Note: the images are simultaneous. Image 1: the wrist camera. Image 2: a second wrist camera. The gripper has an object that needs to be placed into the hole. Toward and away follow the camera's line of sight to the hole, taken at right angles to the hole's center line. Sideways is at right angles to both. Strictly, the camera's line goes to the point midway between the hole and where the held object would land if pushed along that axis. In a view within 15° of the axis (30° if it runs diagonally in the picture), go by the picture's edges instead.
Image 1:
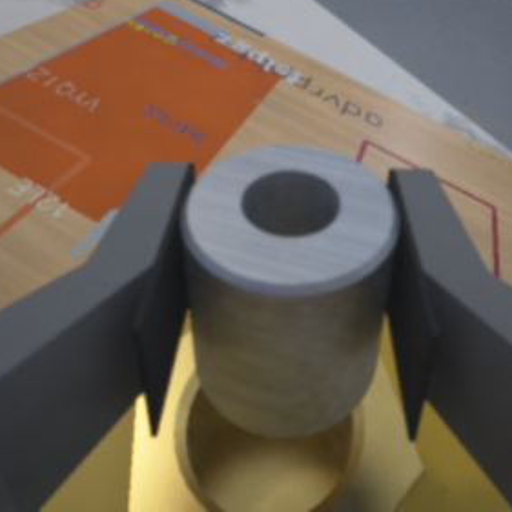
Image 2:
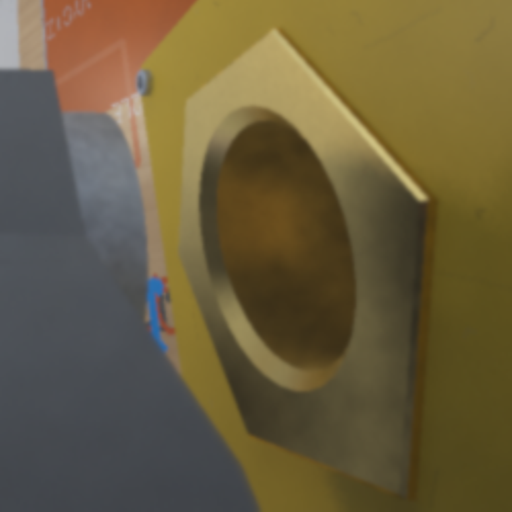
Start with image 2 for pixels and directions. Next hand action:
Move the object 2.6 mm farther from the camera. Then slide it straight in.
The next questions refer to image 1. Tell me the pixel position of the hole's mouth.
[270, 412]
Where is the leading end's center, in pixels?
[286, 337]
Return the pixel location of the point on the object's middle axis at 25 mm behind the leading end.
[290, 221]
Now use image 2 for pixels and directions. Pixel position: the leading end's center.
[105, 229]
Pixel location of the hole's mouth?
[259, 236]
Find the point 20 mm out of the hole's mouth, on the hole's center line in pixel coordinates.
[113, 233]
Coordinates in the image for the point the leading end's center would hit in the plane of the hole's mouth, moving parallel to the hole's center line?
[269, 232]
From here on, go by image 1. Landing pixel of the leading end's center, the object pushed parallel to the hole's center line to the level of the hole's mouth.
[284, 416]
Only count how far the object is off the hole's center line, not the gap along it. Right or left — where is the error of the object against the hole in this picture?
Right
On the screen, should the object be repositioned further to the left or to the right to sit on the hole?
It should be repositioned further to the left.
